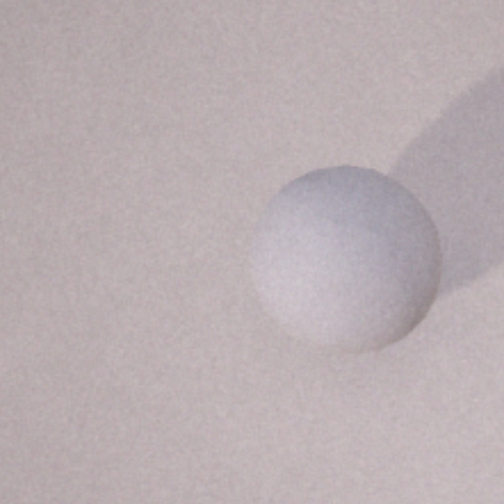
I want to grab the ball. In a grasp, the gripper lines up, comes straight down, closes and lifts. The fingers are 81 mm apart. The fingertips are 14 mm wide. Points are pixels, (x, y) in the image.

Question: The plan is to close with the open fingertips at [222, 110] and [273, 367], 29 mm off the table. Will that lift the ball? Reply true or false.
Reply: false
